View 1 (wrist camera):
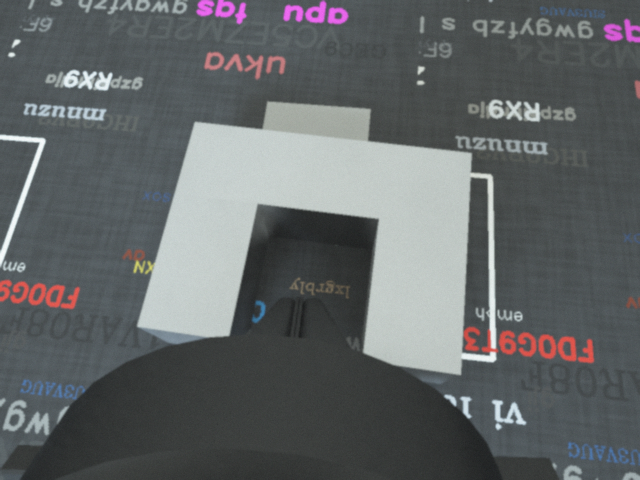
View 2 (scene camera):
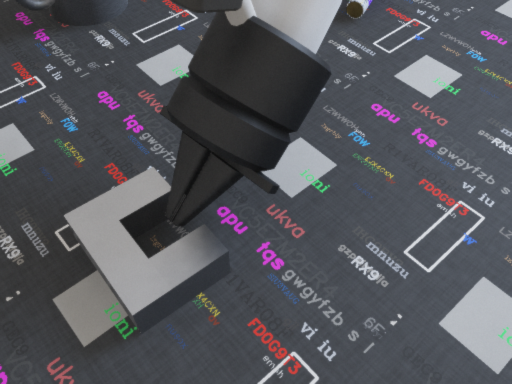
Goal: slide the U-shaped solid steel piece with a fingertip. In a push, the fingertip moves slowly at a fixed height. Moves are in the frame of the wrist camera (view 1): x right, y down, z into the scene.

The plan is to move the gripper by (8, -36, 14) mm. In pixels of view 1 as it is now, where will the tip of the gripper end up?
(330, 180)

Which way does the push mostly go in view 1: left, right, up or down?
up

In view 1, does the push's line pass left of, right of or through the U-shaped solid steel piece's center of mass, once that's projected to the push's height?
Through it

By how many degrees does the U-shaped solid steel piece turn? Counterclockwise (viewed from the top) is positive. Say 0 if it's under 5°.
0
